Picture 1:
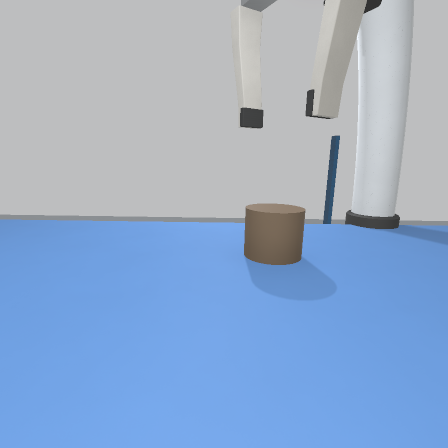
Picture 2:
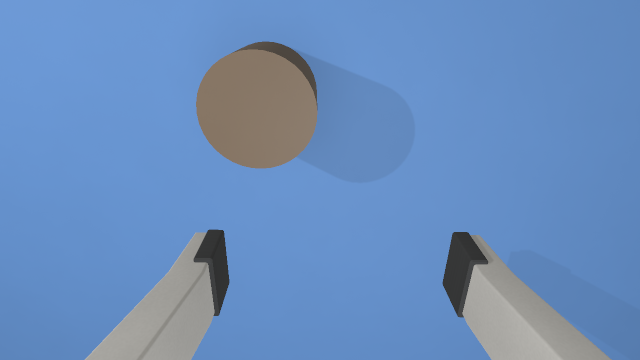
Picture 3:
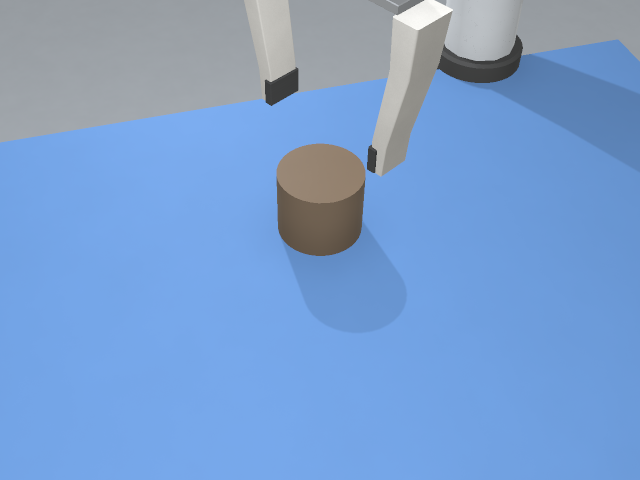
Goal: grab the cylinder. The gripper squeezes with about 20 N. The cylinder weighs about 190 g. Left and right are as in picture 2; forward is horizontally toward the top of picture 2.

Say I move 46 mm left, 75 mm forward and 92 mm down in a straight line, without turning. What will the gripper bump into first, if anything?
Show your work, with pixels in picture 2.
Path of the gripper's tip: [337, 258] to [244, 39]
Height above the table: 146 mm to 54 mm
Nothing is in the way.
Answer: Nothing
